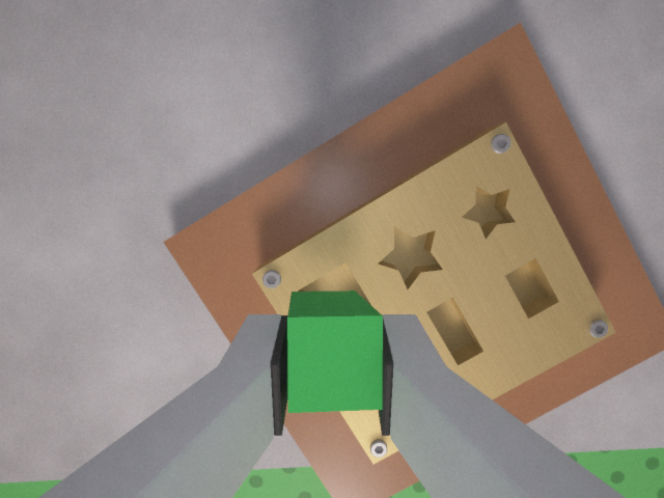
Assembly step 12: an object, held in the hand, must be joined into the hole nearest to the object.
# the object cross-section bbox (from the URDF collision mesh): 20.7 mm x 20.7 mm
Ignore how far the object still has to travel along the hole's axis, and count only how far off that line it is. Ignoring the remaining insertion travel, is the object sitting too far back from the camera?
Yes.
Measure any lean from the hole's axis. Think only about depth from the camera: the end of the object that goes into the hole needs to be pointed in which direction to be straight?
Toward the camera
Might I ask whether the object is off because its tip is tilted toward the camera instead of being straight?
No
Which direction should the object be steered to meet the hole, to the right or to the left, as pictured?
It should be steered to the right.
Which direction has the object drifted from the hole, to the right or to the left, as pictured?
It has drifted to the left.
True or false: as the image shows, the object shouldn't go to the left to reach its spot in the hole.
True
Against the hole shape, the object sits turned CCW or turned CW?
CW
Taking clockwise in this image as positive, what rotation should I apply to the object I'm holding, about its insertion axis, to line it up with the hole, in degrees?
-31°
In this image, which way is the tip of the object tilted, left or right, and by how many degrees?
Left, 4 degrees
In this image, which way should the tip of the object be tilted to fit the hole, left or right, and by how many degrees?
Right, 4 degrees
